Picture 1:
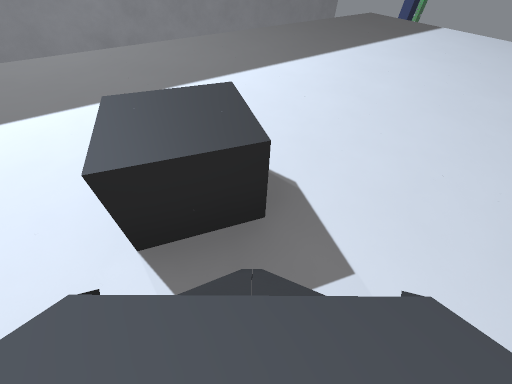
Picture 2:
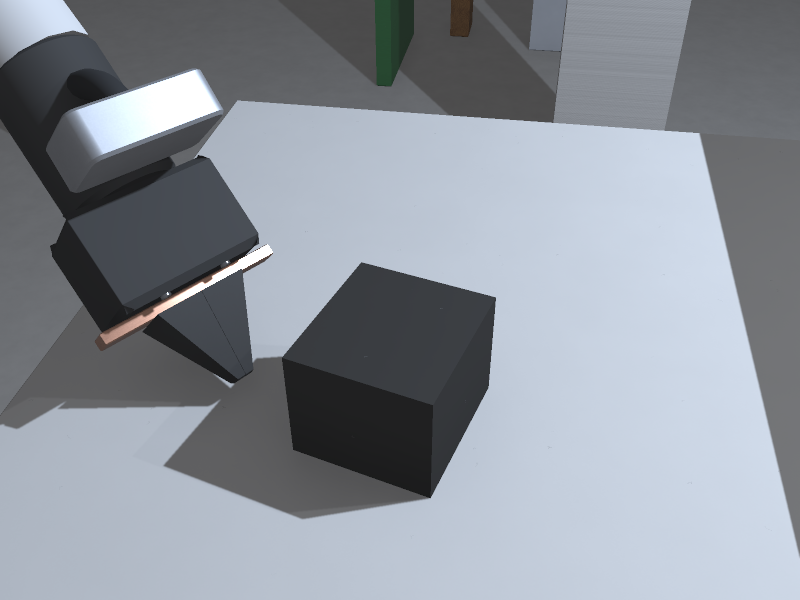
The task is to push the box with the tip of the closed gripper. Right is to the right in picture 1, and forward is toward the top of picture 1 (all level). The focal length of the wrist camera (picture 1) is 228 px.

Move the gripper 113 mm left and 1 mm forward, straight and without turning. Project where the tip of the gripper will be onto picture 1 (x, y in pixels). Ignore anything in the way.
(4, 275)

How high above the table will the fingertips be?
12 mm

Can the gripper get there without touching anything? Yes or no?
Yes
